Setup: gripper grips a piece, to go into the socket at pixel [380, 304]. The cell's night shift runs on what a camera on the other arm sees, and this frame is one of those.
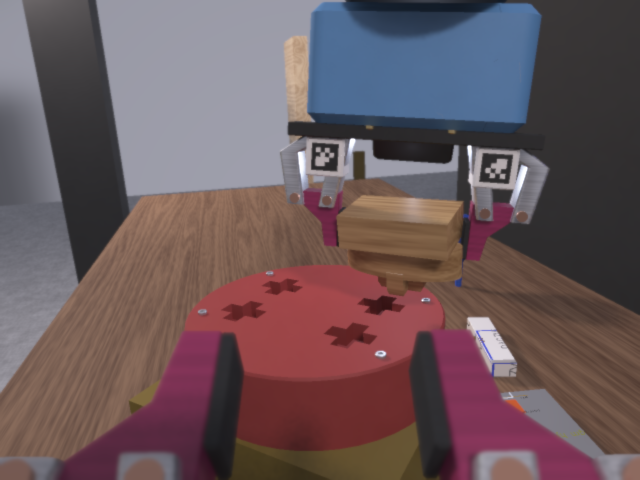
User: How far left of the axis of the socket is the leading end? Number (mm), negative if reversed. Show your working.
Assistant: Leading end at (403, 285), socket at (380, 304)
Gap along the axis ≈ 14.2 mm
Pushed straight in, it lands at (402, 312)
Its miss has a component of 21.8 px right
Scale that way ≈ 2.03 px/mm
Offset = 21.8 / 2.03 = 10.7 mm
=> -10.7

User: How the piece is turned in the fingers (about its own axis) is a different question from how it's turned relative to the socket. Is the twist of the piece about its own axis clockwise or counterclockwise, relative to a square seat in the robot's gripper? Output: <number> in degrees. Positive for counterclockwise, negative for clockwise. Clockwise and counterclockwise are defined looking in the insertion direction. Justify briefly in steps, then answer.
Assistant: Across its leading end, its midline runs from (384, 282) to (422, 288)
Square in the fingers, that would run from (382, 285) to (423, 286)
So it's rolled about 15° clockwise
=> -15

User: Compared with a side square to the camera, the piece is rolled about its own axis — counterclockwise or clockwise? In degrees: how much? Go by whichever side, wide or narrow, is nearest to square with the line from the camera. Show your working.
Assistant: Across its leading end, its midline runs from (384, 282) to (422, 288)
Square to the camera, that would run from (382, 286) to (423, 285)
So it's rolled about 19° clockwise
=> 19 degrees clockwise

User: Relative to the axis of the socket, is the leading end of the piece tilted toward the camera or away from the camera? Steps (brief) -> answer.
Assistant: If it were straight, the piece would be seen about 68° from end-on
It's seen about 62° from end-on
Its top leans 68 - 62 = 6° toward the camera, so its leading end points away from the camera
=> away

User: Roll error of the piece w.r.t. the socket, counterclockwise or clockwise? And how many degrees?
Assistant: 2 degrees counterclockwise

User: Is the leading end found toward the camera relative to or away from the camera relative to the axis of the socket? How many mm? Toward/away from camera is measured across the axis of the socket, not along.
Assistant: 8.6 mm toward

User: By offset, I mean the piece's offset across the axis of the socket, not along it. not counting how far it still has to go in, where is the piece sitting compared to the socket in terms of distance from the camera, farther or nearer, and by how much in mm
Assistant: nearer, 8.6 mm
